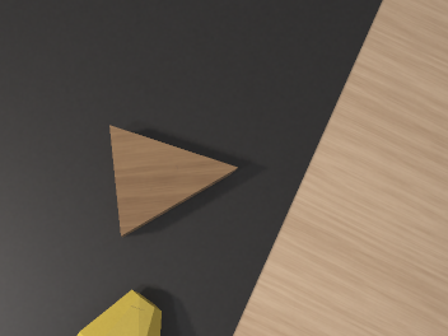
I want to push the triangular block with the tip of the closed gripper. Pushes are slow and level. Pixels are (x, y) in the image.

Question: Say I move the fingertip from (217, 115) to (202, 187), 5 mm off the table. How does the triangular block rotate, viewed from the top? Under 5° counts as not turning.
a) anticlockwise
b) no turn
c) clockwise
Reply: c
